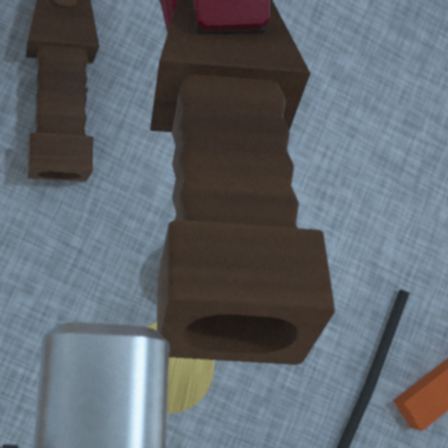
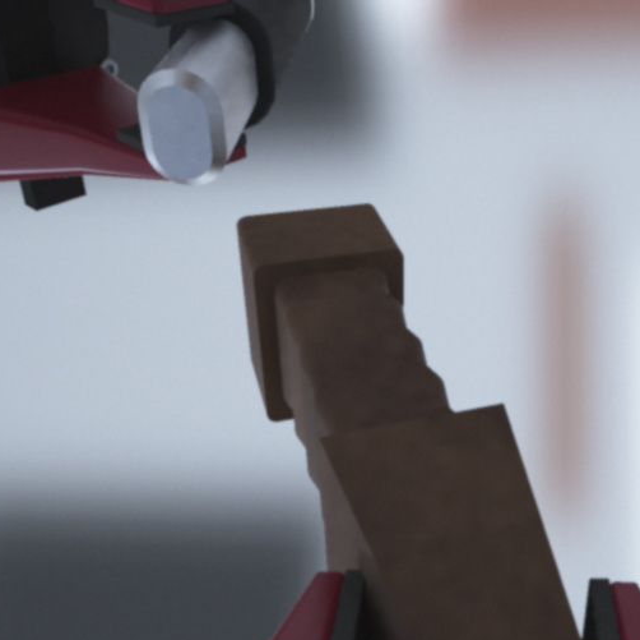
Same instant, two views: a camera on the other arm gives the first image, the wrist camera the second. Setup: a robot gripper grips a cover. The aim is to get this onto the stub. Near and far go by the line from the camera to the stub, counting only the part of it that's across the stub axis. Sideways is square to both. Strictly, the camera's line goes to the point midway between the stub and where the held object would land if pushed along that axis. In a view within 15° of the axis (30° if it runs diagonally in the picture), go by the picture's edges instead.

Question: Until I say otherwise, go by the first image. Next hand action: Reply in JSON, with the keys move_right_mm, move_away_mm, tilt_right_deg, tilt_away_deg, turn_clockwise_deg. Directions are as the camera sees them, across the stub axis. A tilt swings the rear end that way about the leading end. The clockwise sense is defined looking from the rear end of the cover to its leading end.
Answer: {"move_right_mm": -22.9, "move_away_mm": -23.0, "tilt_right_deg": 2, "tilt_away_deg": -18, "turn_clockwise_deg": 0}

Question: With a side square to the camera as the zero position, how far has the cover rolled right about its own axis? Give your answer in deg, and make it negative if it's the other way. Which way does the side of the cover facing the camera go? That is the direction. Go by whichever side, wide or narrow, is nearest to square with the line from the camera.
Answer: 13

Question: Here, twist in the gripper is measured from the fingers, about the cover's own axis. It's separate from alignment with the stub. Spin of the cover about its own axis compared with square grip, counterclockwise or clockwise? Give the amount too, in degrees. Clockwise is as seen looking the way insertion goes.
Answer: 0°
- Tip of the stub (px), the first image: x=106, y=329
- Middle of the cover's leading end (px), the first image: x=240, y=334
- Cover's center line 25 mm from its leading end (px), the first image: x=234, y=227
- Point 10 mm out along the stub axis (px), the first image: x=110, y=267
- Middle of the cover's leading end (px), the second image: x=311, y=286
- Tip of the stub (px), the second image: x=180, y=133
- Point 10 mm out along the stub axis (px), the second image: x=164, y=157
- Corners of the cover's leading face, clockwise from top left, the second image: x=235, y=216, x=375, y=201, x=377, y=346, x=251, y=366
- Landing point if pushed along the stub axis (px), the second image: x=314, y=275
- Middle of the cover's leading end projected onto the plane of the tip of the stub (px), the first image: x=240, y=355
